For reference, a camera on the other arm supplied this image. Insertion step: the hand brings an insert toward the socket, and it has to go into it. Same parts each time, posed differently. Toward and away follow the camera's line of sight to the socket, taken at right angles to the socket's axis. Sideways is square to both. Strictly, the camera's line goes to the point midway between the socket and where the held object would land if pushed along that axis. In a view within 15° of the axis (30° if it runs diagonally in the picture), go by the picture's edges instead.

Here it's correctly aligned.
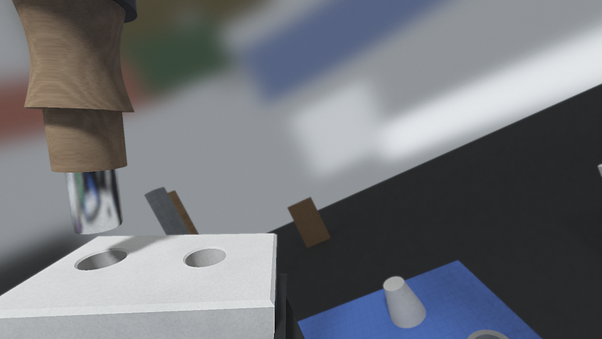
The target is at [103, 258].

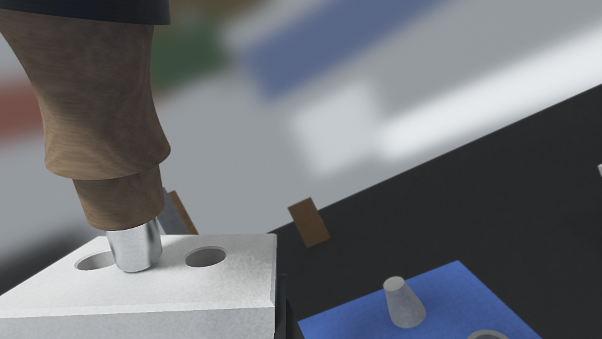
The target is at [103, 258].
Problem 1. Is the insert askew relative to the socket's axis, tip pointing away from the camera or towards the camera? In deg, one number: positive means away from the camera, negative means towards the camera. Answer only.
20
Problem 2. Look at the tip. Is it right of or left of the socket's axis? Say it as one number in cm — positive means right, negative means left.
0.99
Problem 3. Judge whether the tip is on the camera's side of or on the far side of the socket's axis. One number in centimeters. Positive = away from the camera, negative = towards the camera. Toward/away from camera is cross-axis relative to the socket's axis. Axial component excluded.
-1.16
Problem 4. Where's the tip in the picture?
[140, 255]
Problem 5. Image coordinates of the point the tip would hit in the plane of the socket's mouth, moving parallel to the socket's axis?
[140, 264]
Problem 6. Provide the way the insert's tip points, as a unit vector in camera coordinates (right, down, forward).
[-0.14, 0.86, 0.49]
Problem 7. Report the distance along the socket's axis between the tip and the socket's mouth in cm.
0.30 cm

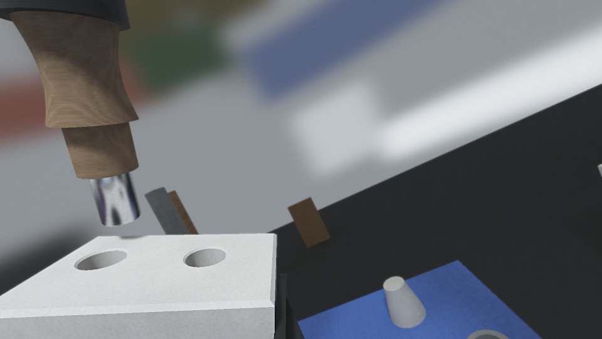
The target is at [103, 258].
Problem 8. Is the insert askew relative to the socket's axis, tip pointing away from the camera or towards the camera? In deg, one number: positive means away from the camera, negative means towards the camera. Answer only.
6
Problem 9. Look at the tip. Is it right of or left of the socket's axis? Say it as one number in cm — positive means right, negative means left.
0.68
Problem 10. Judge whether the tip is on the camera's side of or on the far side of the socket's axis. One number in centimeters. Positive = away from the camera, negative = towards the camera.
1.41
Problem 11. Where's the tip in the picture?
[122, 218]
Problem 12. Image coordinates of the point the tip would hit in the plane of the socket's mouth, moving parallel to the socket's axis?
[124, 238]
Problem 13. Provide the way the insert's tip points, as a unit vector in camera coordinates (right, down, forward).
[0.01, 0.95, 0.32]
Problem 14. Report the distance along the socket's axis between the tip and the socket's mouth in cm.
0.85 cm

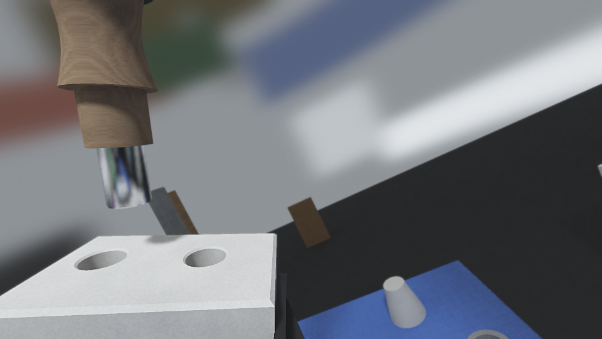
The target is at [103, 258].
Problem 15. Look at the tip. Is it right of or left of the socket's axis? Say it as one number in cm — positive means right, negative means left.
0.91
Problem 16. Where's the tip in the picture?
[130, 202]
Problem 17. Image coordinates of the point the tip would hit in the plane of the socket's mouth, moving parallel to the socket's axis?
[135, 251]
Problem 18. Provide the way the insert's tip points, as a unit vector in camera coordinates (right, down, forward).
[0.03, 0.98, 0.19]
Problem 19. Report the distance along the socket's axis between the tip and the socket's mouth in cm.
1.82 cm

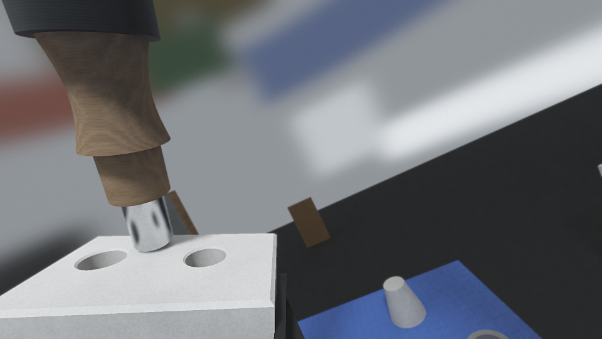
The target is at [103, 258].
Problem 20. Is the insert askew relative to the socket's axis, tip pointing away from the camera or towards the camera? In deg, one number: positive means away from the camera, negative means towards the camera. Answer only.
8
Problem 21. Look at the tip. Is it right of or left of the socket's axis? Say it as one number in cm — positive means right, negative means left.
1.54
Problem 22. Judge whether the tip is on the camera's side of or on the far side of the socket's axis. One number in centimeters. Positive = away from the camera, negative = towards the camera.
0.08
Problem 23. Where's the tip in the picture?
[154, 240]
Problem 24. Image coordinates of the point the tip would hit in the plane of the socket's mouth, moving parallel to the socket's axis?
[154, 245]
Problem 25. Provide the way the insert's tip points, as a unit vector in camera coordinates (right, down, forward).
[0.02, 0.93, 0.37]
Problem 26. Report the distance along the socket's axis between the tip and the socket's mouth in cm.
0.21 cm

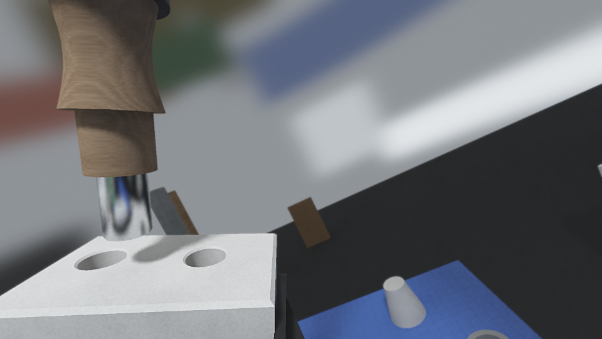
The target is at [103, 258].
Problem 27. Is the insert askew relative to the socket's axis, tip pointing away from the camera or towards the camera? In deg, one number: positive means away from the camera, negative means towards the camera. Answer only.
0
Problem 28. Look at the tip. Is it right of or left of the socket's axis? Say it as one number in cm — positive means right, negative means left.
0.75
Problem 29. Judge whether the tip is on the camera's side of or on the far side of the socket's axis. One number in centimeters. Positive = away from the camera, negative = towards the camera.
-1.06
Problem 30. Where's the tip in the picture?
[128, 232]
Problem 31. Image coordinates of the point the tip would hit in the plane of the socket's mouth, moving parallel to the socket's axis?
[132, 264]
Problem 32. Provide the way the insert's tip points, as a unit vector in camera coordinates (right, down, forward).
[-0.02, 0.99, 0.17]
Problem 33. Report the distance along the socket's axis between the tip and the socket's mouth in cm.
1.10 cm

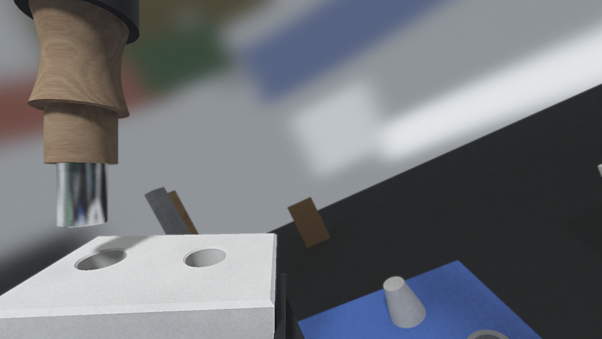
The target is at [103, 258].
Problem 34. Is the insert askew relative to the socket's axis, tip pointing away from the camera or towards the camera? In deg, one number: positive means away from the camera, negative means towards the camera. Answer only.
-10
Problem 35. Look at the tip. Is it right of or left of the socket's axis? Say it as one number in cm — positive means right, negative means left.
-0.39
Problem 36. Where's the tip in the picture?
[83, 223]
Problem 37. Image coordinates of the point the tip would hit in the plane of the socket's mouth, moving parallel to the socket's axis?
[88, 258]
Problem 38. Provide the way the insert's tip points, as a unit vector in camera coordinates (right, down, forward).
[0.02, 1.00, -0.03]
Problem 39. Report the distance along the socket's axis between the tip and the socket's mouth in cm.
1.23 cm

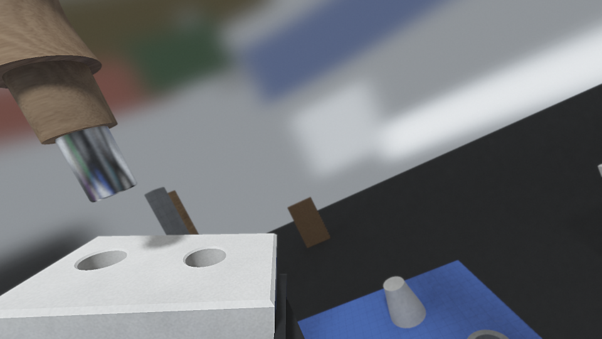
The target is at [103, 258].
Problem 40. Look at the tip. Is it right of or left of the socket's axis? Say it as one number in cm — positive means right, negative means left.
0.51
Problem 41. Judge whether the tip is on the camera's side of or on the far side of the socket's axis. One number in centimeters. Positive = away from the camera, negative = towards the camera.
-0.68
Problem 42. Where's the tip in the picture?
[115, 193]
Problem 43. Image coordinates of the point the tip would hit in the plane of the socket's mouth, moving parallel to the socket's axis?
[123, 262]
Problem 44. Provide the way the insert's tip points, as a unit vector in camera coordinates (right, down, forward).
[0.33, 0.92, 0.24]
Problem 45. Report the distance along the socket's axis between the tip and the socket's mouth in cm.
2.35 cm
